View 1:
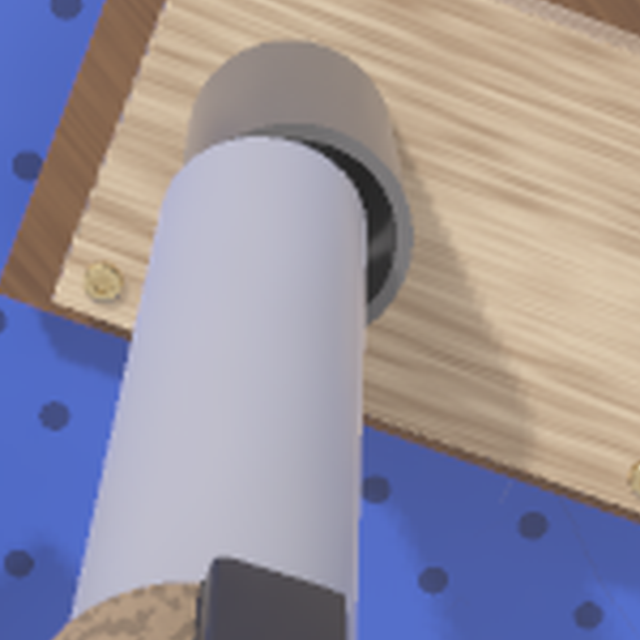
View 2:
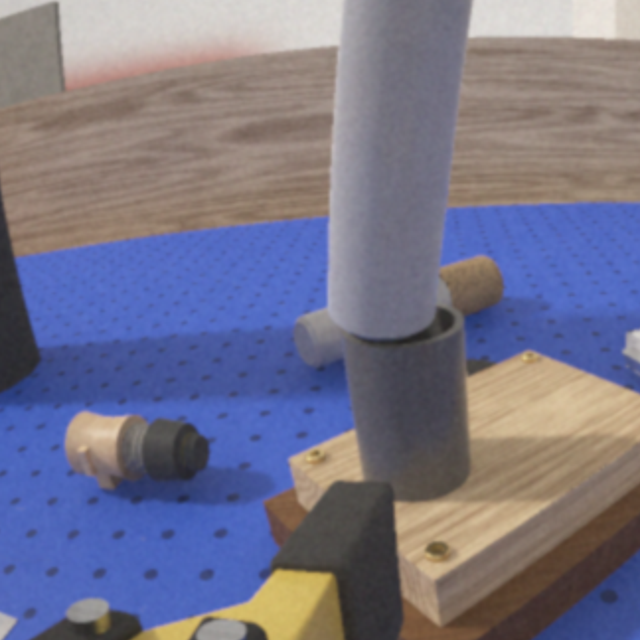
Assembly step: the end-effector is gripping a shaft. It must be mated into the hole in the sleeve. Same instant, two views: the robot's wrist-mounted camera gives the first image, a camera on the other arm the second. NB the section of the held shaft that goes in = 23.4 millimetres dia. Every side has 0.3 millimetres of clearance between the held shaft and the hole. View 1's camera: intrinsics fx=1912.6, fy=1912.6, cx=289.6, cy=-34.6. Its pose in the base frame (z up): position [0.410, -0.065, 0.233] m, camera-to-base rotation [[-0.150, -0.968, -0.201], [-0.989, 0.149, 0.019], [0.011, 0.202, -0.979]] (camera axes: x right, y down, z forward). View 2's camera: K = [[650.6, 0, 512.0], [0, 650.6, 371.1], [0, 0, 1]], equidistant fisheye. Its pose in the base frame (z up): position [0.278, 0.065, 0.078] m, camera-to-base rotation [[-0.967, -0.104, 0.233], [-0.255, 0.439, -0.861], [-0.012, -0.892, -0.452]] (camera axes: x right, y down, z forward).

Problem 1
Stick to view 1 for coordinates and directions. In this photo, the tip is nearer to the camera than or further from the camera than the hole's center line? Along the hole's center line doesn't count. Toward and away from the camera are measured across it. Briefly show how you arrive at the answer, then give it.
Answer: View 1: tip at (263, 219), hole at (293, 238)
View 2: tip at (381, 316), hole at (402, 322)
Let g be the gap along the axis, d the offset away from view 1's camera, and s the offset to the right in view 1
s ≈ -3.3 mm
In view 1 it looks -2.3 mm out along the axis: 0.34 g + 0.94 d + 0.02 s = -2.3
In view 2 it looks 1.6 mm out along the axis: 0.93 g - 0.21 d + 0.31 s = 1.6
Solving: g = 2.1 mm, d = -3.1 mm
Answer: nearer
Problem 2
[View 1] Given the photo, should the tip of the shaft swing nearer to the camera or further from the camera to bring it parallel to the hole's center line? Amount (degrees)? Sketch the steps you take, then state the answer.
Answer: Tip at (263, 219)
50 mm back along its center line: (228, 508)
If it were straight, that would be at (262, 408)
The difference has a component of 105.7 px further from the camera
At about 10.46 px/mm, that's 105.7 / 10.46 = 10.1 mm
Its back end leans asin(10.1 / 50) = 12° that way, so its tip points nearer to the camera
Answer: 12° further
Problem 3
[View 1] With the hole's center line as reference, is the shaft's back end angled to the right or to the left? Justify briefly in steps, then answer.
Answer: Tip at (263, 219)
50 mm back along its center line: (228, 508)
If it were straight, that would be at (262, 408)
The difference has a component of 36.2 px to the left
At about 11.28 px/mm, that's 36.2 / 11.28 = 3.2 mm
Its back end leans asin(3.2 / 50) = 4° that way, so its tip points to the right
Answer: left
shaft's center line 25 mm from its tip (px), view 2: (387, 210)
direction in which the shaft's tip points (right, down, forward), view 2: [-0.15, 0.81, 0.56]
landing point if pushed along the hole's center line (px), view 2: (382, 326)
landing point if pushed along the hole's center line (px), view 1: (263, 213)
